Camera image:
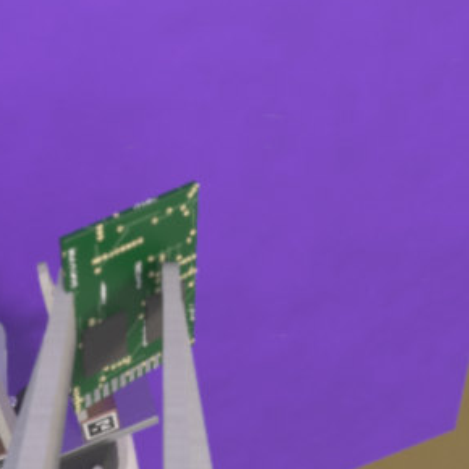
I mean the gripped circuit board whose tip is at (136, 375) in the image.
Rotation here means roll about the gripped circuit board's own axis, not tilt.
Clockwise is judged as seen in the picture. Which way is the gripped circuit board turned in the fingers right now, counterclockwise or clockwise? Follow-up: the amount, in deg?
31.8 degrees counterclockwise
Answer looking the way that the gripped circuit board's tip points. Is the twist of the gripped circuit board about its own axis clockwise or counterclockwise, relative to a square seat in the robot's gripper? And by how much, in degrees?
31.8 degrees counterclockwise
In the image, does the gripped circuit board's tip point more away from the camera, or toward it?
Away
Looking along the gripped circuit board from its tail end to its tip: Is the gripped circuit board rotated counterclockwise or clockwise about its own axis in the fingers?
Counterclockwise
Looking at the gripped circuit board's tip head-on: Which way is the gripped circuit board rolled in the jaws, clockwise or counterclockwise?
Clockwise
